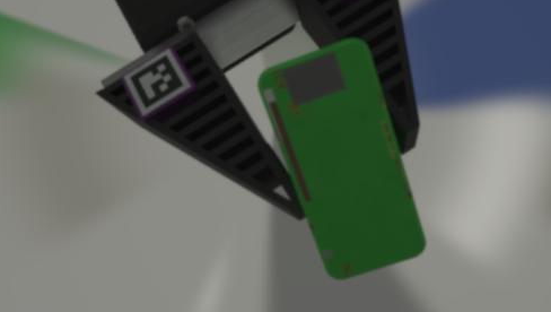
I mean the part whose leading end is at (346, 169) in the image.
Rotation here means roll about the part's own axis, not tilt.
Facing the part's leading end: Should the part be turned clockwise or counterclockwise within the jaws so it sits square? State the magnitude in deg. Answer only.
Counterclockwise, 12°
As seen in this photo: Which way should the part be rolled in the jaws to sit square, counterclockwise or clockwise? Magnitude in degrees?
Counterclockwise, 12°
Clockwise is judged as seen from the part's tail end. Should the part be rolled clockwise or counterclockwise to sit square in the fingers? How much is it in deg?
Clockwise, 12°
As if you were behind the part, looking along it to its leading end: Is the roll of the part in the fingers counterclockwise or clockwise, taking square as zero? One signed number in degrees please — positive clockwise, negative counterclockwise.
-12
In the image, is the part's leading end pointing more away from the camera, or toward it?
Toward
